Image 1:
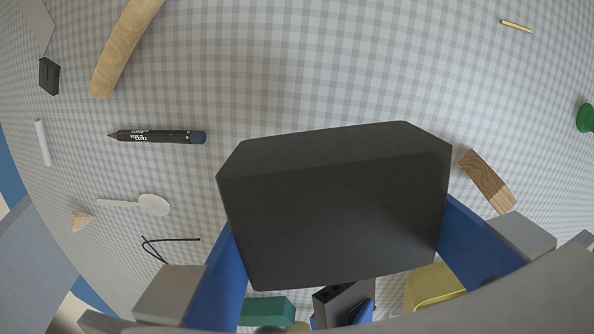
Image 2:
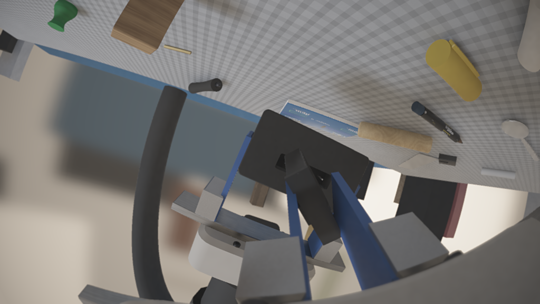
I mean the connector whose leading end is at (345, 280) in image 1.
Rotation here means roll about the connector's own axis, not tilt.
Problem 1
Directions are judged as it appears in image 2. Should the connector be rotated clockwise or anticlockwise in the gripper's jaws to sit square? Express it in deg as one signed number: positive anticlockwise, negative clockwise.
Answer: -20
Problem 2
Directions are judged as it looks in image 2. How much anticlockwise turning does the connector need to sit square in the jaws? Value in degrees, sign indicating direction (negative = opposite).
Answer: -20
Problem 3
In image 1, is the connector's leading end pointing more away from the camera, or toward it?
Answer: Toward
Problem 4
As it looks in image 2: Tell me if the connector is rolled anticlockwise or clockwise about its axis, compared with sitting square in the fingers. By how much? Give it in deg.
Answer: Anticlockwise, 20°
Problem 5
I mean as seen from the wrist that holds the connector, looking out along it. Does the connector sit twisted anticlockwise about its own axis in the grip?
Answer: Yes
